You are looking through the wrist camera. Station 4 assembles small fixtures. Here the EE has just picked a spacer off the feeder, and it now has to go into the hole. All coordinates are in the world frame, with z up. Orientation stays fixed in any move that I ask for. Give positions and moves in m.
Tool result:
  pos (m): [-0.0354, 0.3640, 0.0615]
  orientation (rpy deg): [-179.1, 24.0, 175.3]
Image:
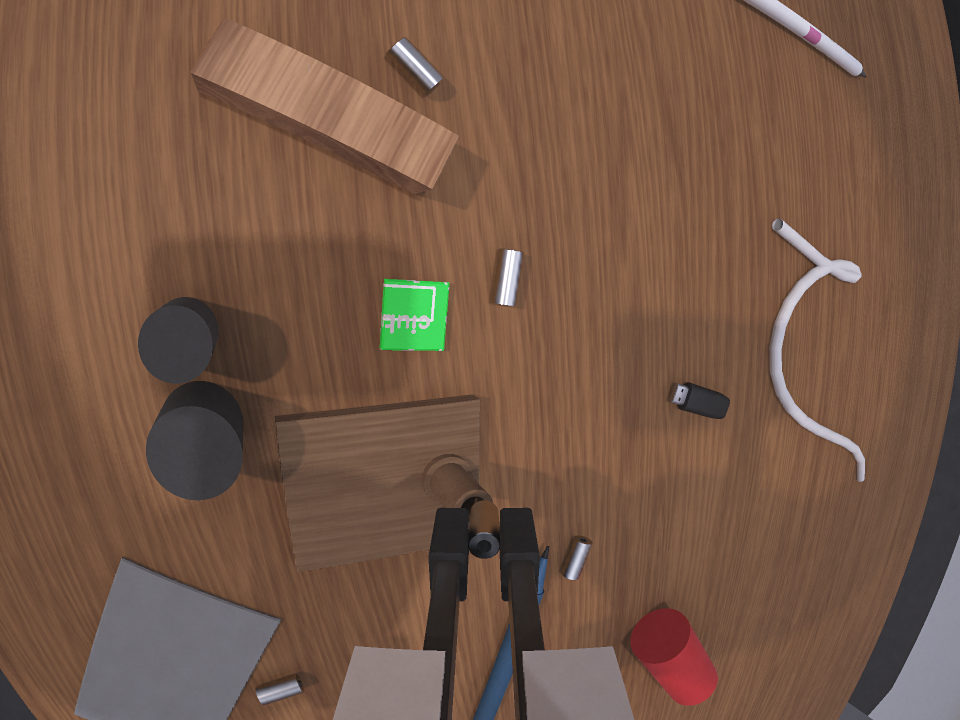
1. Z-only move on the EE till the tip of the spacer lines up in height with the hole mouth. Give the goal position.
[-0.0354, 0.3640, 0.0541]
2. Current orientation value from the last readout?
[-179.1, 24.0, 175.3]
